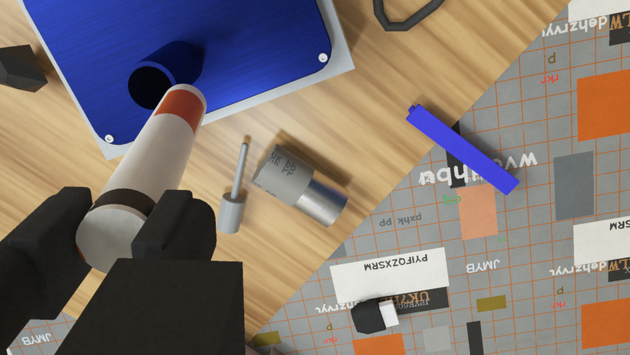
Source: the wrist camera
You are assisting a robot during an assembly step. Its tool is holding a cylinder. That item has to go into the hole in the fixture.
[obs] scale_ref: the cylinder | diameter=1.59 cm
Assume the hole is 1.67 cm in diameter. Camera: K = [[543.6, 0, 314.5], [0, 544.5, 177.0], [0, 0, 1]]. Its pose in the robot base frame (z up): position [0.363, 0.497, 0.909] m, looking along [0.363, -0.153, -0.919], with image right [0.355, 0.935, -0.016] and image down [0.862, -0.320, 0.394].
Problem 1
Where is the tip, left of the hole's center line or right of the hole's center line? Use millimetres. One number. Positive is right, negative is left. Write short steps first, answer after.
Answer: Tip at (184, 105), hole at (150, 88)
Gap along the axis ≈ 4.6 mm
Pushed straight in, it lands at (187, 101)
Its miss has a component of 36.0 px right
Scale that way ≈ 2.65 px/mm
Offset = 36.0 / 2.65 = 13.6 mm
So: +13.6
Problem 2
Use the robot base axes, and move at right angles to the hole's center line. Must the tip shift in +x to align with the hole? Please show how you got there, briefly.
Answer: Move right ≈ -13.6 mm, along [0.35, 0.93, 0.00]
Move down in the image ≈ -5.1 mm, along [0.93, -0.35, 0.00]
x: -13.6 × 0.35 + -5.1 × 0.93 = -9.5 mm
So: No
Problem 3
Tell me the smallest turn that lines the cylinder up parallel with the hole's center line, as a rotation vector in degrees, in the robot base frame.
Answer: [4, -3, 0]
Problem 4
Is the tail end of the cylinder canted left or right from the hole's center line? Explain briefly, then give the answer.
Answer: Tip at (184, 105)
50 mm back along its center line: (159, 155)
If it were straight, that would be at (143, 152)
The difference has a component of 15.5 px right
At about 3.49 px/mm, that's 15.5 / 3.49 = 4.4 mm
Its tail end leans asin(4.4 / 50) = 5° that way, so its tip points left
So: Right
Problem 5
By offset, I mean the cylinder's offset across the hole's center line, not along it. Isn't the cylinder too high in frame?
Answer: No
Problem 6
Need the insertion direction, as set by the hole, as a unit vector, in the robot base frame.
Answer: [0.00, 0.00, -1.00]
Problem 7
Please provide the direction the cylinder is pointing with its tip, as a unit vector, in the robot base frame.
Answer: [-0.05, -0.08, -1.00]
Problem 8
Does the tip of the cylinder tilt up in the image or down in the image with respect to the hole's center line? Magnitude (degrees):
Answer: 1 degree up
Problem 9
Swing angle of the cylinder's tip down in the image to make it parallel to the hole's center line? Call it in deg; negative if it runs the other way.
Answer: +1
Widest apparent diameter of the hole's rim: 47 px
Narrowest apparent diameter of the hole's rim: 41 px
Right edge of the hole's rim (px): (172, 88)
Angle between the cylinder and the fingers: 5 degrees
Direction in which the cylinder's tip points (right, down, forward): [-0.07, -0.41, 0.91]
